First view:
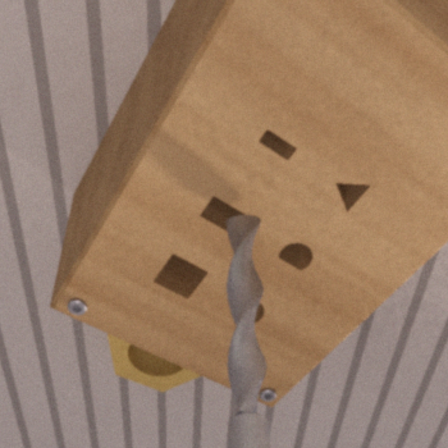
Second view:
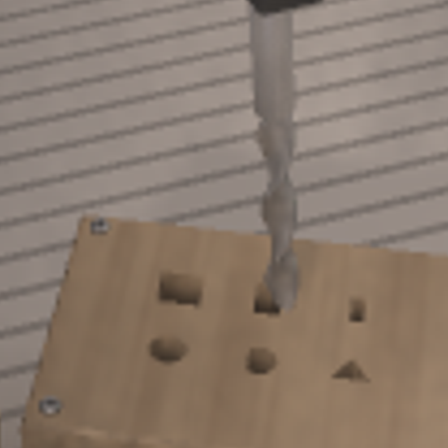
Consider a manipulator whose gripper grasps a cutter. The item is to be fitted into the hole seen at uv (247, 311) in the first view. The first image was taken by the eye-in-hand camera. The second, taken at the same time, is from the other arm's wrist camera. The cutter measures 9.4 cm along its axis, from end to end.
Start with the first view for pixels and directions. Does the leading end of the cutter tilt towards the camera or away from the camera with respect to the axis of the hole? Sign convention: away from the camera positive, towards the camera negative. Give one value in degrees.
-9

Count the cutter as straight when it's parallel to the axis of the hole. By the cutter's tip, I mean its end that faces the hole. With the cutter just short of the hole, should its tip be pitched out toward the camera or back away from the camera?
Back away from the camera

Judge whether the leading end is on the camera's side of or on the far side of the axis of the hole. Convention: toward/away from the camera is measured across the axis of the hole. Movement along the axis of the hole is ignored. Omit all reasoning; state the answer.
Camera's side

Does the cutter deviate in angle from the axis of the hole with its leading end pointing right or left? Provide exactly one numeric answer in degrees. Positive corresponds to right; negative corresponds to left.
0

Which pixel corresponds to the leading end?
[243, 221]

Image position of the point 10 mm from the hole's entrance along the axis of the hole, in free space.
[248, 339]

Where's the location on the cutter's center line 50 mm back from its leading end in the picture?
[248, 412]

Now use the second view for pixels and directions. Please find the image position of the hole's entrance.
[167, 349]

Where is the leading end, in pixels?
[282, 299]

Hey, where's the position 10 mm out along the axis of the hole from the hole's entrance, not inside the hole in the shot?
[170, 314]

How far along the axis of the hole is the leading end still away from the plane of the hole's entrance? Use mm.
3 mm

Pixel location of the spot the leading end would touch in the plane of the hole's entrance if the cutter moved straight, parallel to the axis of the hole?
[280, 309]

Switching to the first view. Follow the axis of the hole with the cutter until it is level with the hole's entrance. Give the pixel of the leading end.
[243, 213]
